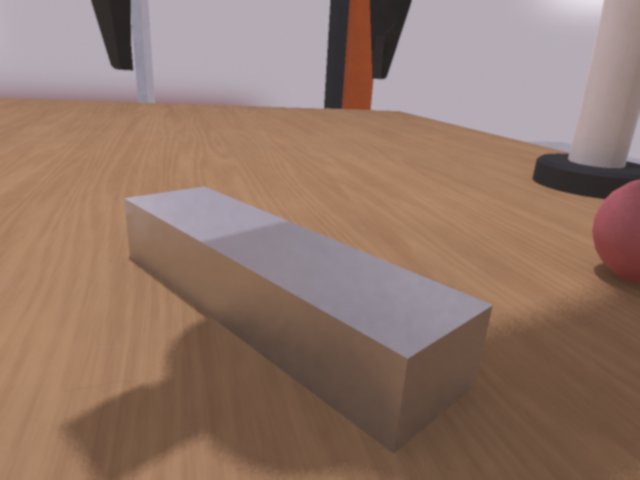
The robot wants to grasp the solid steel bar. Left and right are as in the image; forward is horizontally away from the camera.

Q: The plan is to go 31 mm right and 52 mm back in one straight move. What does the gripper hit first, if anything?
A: Nothing
